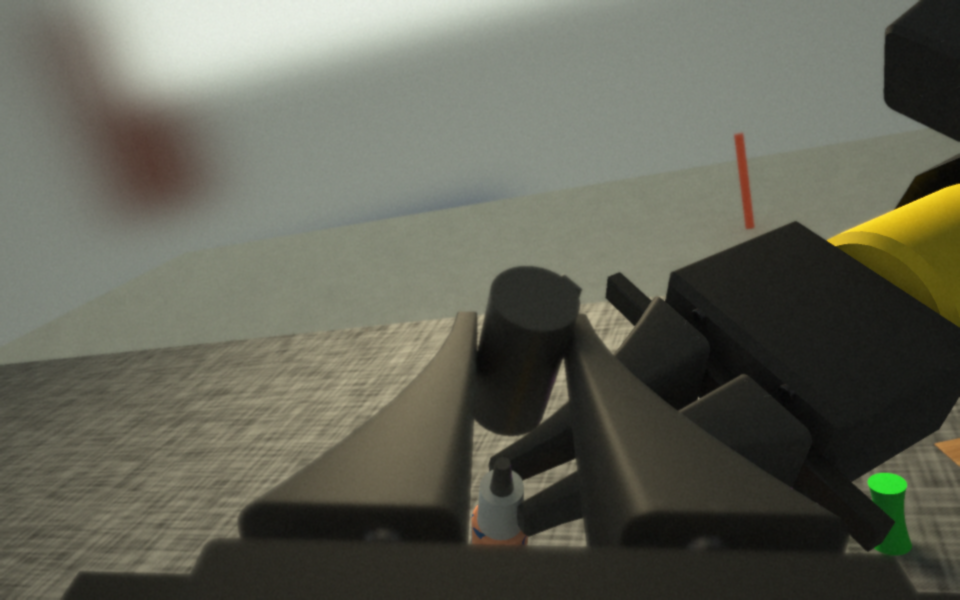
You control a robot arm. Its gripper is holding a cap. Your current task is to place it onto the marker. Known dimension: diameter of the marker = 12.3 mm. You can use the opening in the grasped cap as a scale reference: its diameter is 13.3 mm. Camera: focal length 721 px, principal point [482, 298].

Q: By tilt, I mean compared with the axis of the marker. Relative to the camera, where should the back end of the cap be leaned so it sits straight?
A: Away from the camera
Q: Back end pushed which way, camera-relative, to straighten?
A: Away from the camera.
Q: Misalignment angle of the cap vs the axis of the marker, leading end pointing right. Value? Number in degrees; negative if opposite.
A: -8
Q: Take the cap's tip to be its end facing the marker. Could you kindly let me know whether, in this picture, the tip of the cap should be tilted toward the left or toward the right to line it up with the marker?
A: The tip should be tilted toward the right.
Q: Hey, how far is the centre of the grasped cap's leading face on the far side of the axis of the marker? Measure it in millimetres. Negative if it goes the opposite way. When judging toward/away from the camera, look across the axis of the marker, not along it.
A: -2.0
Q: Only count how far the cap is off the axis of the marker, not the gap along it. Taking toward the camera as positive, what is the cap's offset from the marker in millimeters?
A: 2.0 mm
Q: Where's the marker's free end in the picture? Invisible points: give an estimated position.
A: [502, 463]
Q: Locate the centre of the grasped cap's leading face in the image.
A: [505, 404]
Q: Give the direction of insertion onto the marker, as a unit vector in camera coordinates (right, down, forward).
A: [-0.01, 0.76, 0.65]
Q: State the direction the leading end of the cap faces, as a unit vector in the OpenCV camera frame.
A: [-0.14, 0.70, 0.70]
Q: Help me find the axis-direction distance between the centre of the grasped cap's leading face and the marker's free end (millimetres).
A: 23.7 mm
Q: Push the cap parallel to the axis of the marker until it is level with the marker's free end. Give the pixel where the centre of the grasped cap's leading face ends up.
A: [503, 470]
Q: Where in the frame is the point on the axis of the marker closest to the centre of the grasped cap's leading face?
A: [505, 397]
